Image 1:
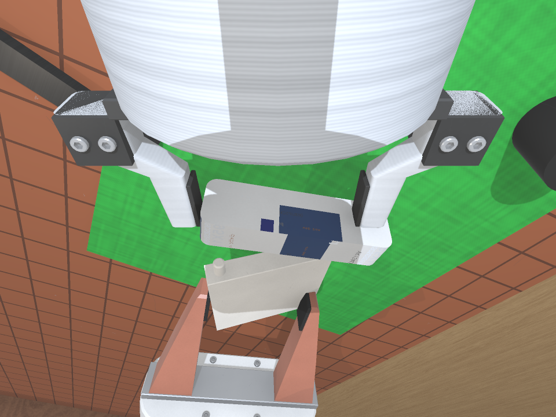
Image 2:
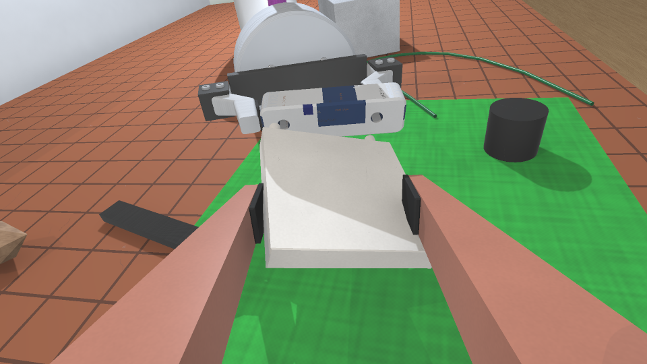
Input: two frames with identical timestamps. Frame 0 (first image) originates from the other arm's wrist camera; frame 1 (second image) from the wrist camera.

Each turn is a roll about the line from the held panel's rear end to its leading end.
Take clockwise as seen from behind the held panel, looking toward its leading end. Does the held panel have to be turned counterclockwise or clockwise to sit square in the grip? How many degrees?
Counterclockwise, 18 degrees
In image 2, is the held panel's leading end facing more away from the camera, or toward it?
Away
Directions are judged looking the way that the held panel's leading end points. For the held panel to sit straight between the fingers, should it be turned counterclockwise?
Yes
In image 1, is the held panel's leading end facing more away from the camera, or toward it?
Toward
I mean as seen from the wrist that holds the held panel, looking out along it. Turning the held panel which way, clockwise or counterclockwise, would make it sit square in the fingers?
Counterclockwise
